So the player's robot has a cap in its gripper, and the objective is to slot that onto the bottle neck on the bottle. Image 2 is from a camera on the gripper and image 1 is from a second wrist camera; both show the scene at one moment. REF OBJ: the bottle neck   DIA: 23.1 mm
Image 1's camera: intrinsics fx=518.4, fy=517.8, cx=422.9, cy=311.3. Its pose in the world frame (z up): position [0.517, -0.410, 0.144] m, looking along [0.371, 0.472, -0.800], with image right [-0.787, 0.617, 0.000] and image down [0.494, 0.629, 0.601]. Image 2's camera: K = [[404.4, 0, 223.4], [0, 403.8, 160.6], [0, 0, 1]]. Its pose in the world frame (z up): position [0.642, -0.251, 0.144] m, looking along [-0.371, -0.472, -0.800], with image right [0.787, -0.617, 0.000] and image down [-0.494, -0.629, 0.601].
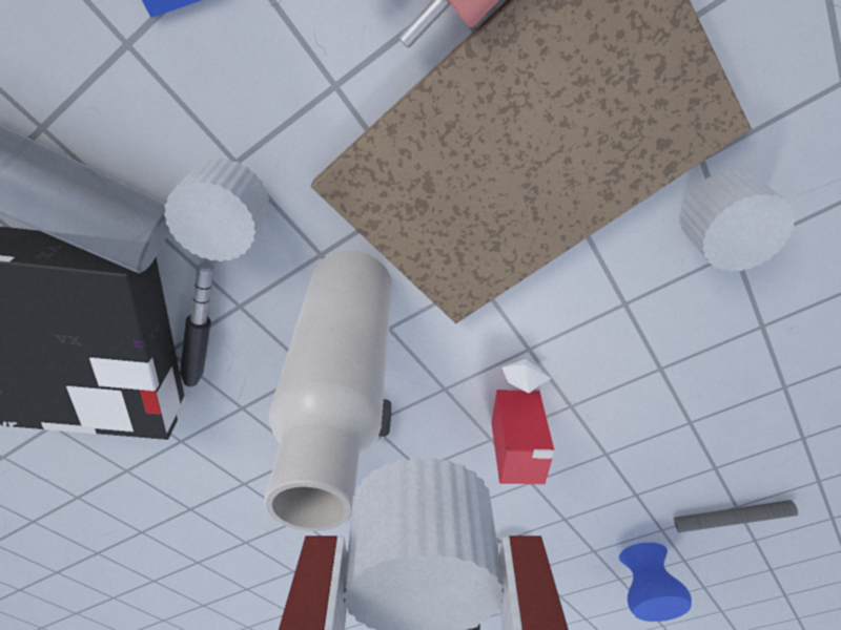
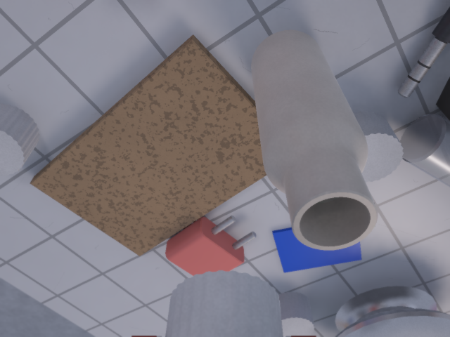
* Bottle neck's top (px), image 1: (308, 508)
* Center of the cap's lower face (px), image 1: (421, 503)
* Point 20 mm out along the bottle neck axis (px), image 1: (293, 586)
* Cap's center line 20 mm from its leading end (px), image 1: (423, 594)
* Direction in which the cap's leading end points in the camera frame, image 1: [-0.02, -0.56, 0.83]
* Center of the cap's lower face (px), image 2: (225, 302)
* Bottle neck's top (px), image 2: (334, 223)
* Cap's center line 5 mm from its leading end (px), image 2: (224, 319)
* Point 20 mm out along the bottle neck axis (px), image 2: (353, 285)
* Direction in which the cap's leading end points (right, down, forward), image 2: [0.02, -0.64, 0.77]
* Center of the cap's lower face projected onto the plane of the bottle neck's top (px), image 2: (224, 269)
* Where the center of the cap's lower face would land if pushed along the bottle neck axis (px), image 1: (422, 460)
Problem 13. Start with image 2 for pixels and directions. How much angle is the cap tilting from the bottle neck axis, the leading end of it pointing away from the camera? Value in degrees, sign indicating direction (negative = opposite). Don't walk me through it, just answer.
-2.4
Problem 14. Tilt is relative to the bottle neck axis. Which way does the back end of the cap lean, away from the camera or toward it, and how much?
Away from the camera, 2.4 degrees.
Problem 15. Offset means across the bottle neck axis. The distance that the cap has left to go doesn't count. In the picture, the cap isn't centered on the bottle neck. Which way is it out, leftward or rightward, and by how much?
Leftward, 32.6 mm
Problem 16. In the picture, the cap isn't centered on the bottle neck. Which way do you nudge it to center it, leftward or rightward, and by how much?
Rightward, 32.6 mm
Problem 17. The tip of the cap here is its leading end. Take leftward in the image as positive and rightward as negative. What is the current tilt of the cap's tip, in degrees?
-1.5°
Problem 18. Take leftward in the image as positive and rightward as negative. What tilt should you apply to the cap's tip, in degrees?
1.5°
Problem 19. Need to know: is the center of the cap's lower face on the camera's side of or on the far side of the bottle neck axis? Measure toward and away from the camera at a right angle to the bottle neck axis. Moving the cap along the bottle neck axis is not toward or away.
Far side
